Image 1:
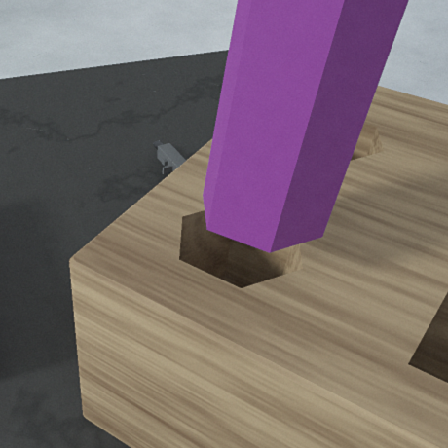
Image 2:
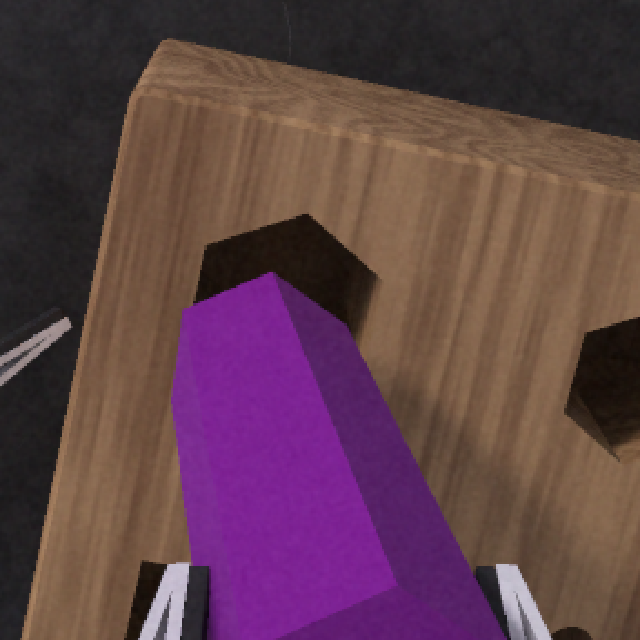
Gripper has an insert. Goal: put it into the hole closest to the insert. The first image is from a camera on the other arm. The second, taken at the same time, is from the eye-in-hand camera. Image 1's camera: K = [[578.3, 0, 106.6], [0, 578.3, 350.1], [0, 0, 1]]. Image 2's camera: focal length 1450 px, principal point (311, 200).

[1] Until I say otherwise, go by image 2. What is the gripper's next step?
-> Tilt the insert's rear end 5.8° left, pivoting on its tip. Turn it 4.5° clockwise, as seen from its rear end. Move the insert 4.7 mm right and 4.3 mm toward the camera. Then push it straight in.
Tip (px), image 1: (260, 215)
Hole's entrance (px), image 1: (239, 241)
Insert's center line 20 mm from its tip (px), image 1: (280, 137)
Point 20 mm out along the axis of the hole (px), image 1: (252, 177)
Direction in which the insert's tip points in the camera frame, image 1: [-0.04, 0.70, 0.71]
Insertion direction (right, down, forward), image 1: [0.02, 0.64, 0.77]
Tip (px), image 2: (258, 362)
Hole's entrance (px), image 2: (284, 313)
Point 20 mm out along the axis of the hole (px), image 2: (287, 350)
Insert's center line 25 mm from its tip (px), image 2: (276, 419)
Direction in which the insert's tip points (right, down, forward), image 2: [-0.14, -0.24, 0.96]
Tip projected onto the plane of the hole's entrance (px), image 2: (258, 337)
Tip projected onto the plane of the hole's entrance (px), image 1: (250, 255)
